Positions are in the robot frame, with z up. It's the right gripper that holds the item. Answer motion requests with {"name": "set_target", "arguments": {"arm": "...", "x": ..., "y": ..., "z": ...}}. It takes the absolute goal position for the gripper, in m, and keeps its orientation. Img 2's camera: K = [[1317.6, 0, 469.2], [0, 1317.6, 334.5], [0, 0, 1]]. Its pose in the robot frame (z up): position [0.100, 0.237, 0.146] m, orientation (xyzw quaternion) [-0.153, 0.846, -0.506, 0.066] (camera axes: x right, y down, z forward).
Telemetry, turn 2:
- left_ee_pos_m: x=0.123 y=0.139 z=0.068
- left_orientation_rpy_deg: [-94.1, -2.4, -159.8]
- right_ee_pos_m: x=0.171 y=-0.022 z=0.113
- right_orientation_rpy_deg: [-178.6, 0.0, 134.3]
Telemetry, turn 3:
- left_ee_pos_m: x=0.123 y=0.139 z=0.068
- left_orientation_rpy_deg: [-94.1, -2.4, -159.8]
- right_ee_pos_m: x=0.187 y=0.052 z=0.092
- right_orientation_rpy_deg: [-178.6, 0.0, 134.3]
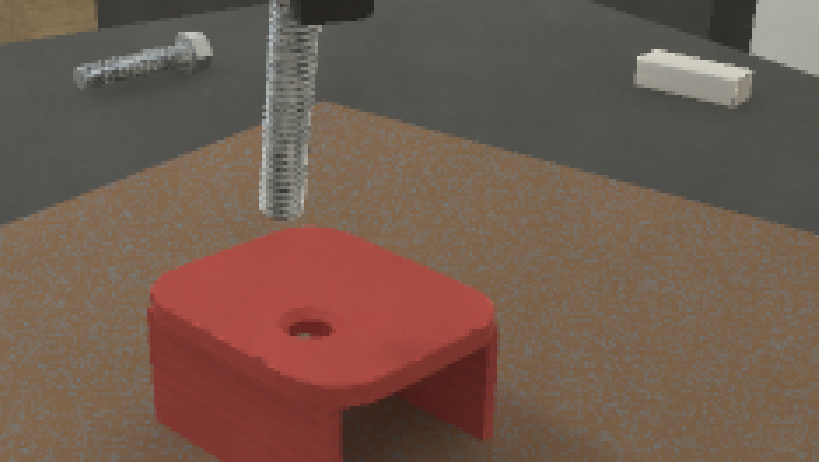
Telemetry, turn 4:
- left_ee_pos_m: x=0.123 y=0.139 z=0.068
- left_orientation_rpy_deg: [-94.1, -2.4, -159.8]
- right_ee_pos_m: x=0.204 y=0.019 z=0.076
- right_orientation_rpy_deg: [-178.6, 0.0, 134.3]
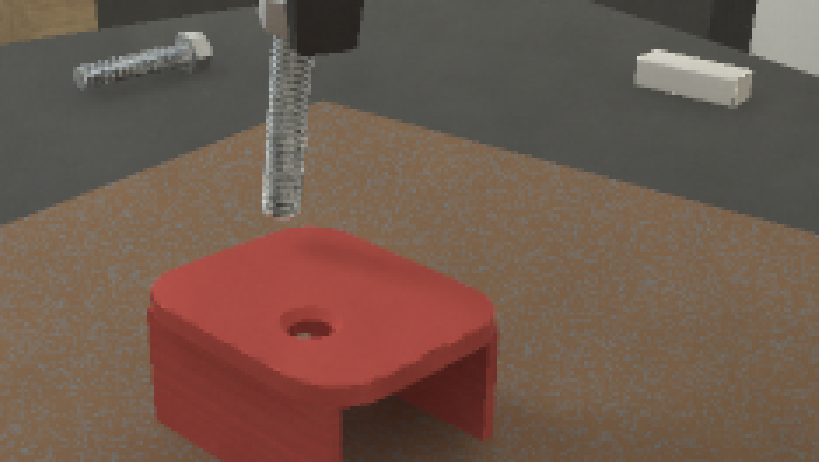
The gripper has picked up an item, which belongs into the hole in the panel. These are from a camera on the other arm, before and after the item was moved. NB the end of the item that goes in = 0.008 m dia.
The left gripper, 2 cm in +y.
{"name": "set_target", "arguments": {"arm": "left", "x": 0.123, "y": 0.159, "z": 0.068}}
